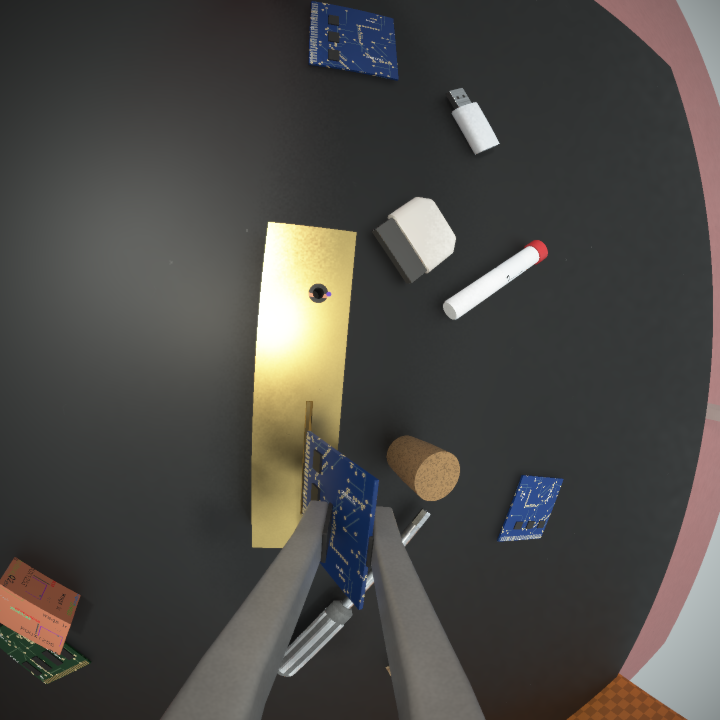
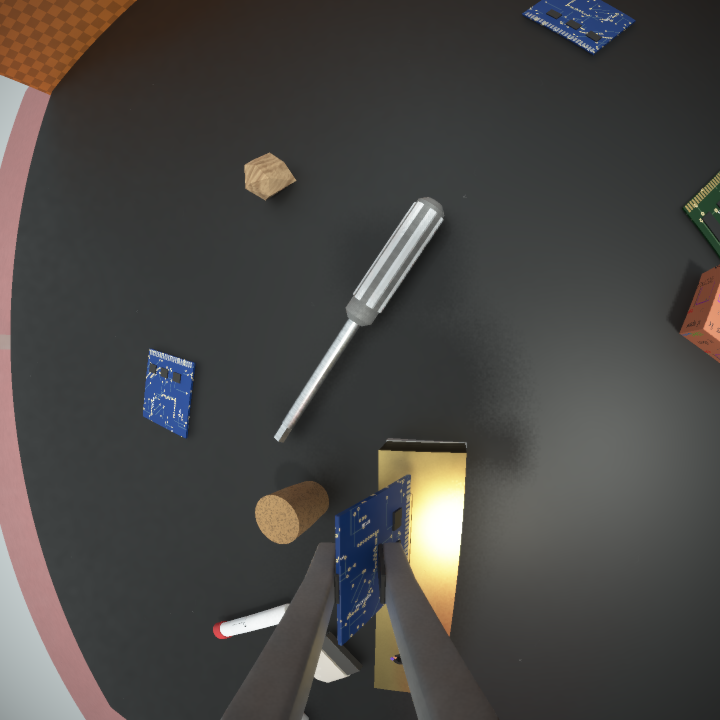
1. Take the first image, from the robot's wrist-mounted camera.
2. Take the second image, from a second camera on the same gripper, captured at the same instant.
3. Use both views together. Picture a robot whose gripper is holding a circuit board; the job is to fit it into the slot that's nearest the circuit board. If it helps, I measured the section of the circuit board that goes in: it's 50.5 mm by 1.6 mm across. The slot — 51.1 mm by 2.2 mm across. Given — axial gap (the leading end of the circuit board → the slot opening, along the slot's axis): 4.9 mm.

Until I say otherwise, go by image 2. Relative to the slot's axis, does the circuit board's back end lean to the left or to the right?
Left
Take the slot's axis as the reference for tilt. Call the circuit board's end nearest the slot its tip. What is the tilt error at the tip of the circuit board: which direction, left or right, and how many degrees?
Right, 16°
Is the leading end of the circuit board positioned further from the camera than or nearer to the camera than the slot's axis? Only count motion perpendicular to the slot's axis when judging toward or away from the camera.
Nearer
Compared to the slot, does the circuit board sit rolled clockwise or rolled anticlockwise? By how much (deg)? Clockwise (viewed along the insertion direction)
0°
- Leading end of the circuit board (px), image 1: [305, 488]
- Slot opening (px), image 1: [306, 460]
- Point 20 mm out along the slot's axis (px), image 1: [311, 479]
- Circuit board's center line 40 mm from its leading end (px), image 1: [351, 535]
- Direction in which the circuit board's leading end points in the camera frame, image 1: [-0.50, -0.12, 0.86]
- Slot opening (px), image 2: [407, 547]
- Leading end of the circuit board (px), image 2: [407, 531]
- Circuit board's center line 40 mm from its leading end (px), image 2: [356, 573]
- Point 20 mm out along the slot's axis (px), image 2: [400, 570]
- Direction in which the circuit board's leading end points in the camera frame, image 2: [0.52, 0.01, 0.86]
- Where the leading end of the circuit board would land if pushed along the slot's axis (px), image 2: [408, 526]
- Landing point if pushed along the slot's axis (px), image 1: [304, 483]
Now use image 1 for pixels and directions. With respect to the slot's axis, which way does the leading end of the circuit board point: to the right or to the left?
Left
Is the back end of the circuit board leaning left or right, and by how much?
Right, 16°
